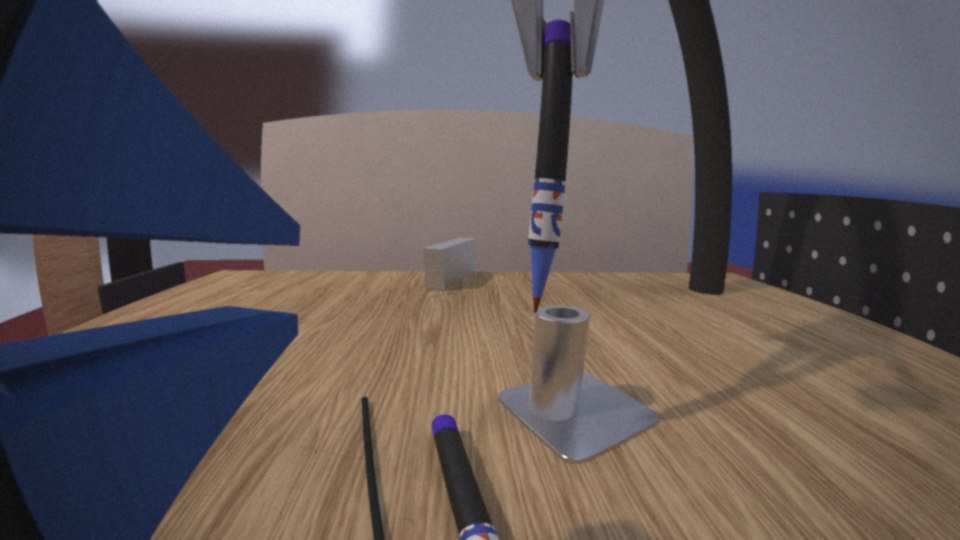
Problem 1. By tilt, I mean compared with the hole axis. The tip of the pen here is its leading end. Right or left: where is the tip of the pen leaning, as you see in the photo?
left

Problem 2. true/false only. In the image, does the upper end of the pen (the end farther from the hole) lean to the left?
false

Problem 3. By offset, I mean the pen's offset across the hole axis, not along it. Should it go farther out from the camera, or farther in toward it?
Farther out from the camera, 30 mm.

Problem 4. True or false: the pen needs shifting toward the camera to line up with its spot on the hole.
False

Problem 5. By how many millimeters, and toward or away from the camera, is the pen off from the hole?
30 mm toward the camera.

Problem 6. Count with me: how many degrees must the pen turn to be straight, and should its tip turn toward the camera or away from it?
4 degrees, away from the camera.

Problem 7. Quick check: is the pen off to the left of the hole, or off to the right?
It's off to the left.

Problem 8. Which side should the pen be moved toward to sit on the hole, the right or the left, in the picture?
right

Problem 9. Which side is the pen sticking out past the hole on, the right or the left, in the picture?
left
